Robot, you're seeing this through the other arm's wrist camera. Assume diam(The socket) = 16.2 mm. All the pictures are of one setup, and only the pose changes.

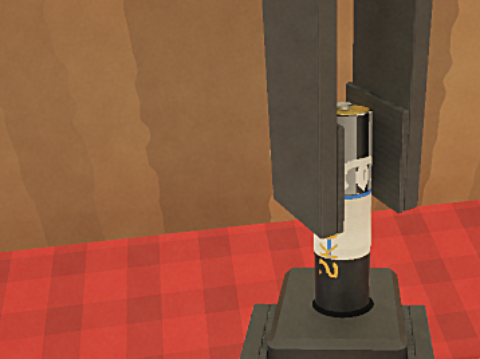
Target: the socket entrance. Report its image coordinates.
[343, 303]

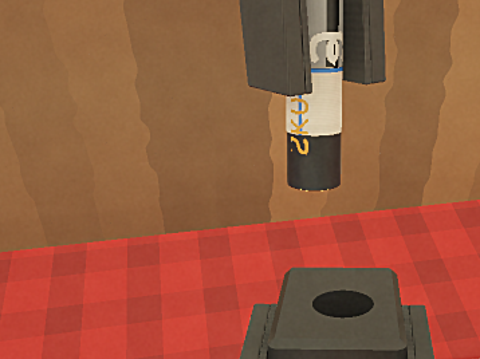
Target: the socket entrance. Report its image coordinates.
[343, 303]

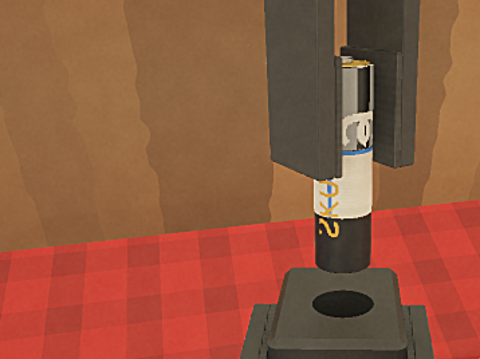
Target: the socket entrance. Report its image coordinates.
[343, 303]

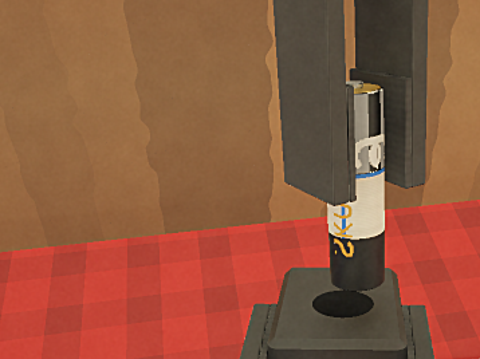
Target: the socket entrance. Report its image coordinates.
[343, 303]

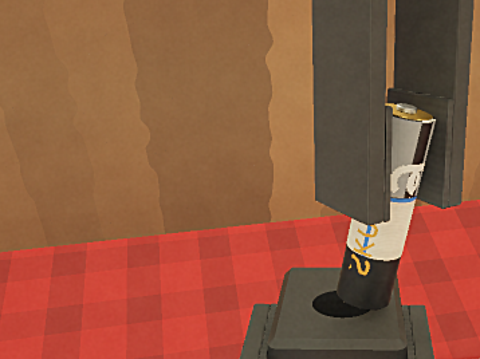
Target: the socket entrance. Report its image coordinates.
[343, 303]

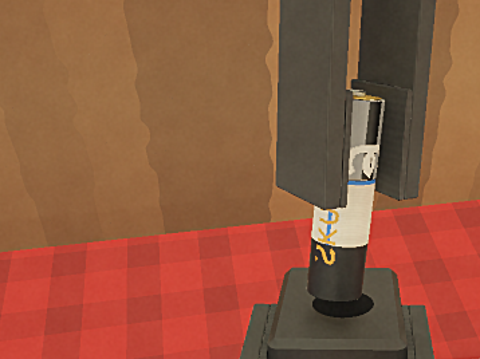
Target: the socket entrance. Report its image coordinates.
[343, 303]

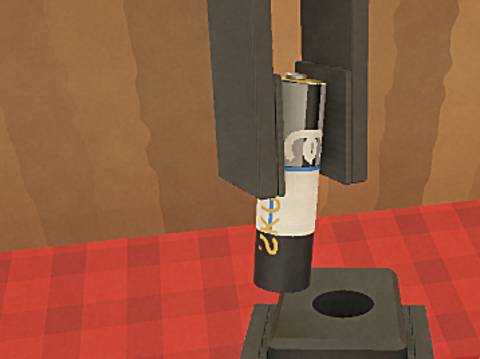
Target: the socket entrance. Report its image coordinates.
[343, 303]

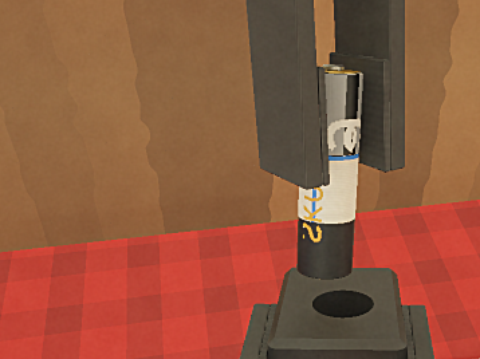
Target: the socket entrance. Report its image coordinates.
[343, 303]
